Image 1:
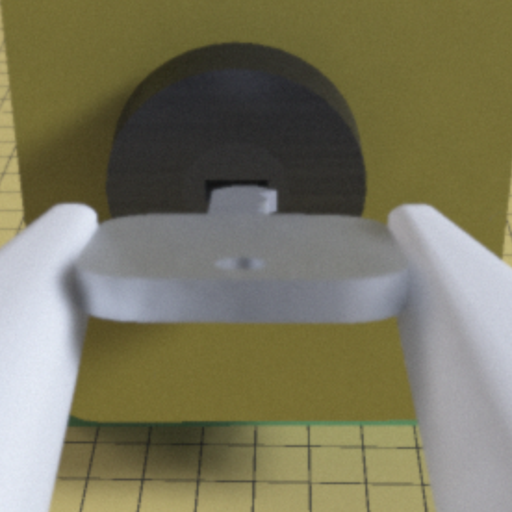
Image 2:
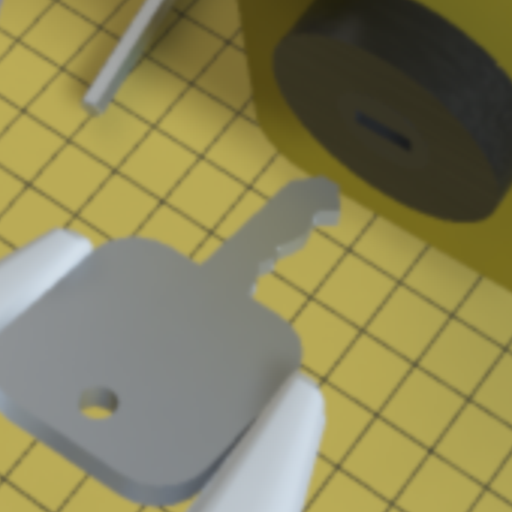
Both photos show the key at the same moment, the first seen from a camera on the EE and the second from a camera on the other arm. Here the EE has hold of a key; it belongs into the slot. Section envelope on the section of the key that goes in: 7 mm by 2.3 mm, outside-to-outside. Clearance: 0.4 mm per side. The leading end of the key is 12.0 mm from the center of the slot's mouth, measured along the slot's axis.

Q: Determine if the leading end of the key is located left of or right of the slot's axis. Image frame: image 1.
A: right

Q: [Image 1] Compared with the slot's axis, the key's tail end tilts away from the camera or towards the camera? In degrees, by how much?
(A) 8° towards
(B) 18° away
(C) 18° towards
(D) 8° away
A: C

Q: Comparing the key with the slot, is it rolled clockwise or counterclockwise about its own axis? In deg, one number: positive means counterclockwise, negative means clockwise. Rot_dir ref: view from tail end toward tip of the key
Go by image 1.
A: -1

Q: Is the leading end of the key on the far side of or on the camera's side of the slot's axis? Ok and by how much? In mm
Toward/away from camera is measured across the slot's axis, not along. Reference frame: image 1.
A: 5.7 mm to the camera's side

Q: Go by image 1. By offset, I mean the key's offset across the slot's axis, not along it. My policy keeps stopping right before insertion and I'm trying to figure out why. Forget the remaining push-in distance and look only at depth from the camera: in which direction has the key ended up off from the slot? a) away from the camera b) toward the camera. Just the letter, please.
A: b
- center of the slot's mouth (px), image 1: [236, 190]
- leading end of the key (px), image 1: [245, 196]
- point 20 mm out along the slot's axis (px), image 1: [235, 277]
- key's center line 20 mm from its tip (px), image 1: [243, 231]
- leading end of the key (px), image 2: [329, 188]
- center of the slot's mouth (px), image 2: [383, 130]
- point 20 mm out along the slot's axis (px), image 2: [283, 261]
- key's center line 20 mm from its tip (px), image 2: [222, 291]
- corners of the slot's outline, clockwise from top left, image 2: [355, 108], [410, 139], [411, 152], [356, 121]
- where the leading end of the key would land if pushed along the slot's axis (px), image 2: [389, 109]
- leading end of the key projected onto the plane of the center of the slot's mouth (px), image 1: [244, 148]

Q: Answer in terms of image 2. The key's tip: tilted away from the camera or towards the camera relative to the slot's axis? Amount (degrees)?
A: 17° away
